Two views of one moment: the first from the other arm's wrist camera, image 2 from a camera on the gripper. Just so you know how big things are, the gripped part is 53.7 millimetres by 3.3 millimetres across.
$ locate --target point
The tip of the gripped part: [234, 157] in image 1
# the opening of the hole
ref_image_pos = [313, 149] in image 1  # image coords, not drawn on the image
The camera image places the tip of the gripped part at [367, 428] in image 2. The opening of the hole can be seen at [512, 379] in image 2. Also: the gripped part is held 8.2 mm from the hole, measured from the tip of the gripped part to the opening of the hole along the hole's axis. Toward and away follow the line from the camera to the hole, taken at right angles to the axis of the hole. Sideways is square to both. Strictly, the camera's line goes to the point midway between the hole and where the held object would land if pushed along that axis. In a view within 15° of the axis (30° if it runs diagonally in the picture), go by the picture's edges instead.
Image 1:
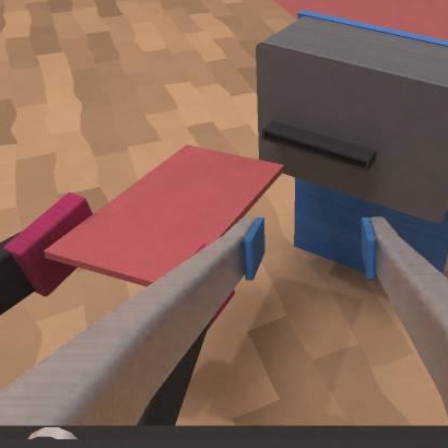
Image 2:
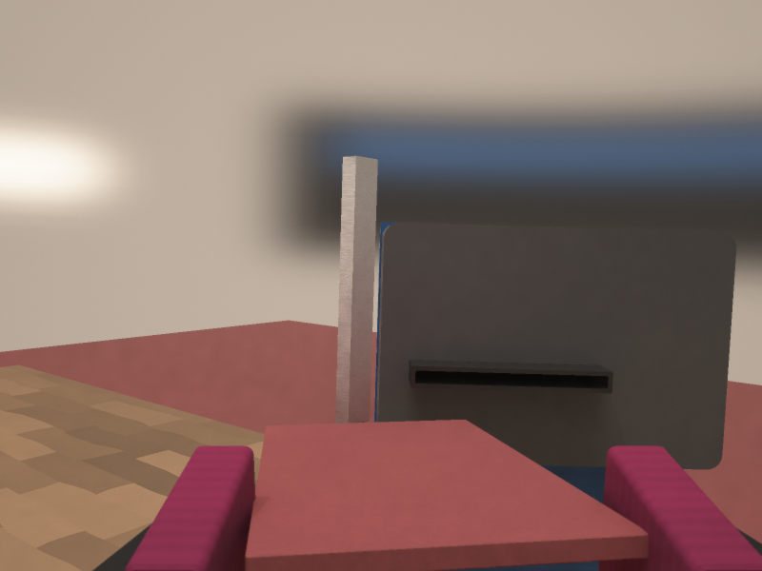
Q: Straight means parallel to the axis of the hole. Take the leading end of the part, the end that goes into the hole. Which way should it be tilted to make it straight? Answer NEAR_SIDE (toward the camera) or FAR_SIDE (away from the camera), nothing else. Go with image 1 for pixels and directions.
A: NEAR_SIDE
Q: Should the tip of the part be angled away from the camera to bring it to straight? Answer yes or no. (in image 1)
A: no
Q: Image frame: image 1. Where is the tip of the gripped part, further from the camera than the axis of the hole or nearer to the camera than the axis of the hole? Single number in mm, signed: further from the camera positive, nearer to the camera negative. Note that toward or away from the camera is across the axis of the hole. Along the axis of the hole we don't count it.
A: 34.6
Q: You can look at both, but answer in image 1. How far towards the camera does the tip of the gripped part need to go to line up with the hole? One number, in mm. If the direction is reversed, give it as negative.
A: 34.6
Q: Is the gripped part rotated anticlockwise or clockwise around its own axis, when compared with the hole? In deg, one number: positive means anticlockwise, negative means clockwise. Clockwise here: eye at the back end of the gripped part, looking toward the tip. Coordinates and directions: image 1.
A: 2
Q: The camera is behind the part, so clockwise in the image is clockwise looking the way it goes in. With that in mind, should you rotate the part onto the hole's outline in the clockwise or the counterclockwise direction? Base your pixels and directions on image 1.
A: Rotate it in the clockwise direction.
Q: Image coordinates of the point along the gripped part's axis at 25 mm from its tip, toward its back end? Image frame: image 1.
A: [209, 179]
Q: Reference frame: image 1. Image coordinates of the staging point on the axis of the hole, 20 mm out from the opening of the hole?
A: [293, 170]
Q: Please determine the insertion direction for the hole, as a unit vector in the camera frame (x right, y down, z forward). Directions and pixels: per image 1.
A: [0.43, -0.52, 0.74]
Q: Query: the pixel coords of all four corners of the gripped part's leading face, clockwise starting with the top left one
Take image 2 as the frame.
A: [266, 425], [465, 419], [465, 431], [266, 438]
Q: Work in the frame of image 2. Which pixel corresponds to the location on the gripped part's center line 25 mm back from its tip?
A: [380, 446]
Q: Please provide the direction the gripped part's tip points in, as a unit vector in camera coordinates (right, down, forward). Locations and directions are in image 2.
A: [-0.14, 0.03, 0.99]
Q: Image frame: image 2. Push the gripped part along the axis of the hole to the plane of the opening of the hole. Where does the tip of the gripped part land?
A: [367, 420]
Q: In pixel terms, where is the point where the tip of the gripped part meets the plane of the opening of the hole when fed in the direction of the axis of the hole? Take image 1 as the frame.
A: [243, 149]
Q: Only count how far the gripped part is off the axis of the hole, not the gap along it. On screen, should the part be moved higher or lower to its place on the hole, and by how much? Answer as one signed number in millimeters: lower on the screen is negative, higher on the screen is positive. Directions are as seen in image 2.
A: +11.4 mm
